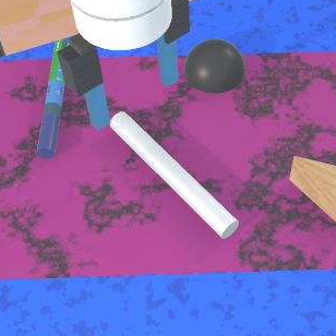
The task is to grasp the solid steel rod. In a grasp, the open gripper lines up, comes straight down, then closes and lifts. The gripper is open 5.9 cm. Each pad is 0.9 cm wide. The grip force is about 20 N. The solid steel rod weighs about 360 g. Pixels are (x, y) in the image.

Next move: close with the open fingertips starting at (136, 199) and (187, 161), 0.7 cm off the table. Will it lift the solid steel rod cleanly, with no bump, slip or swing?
Yes.
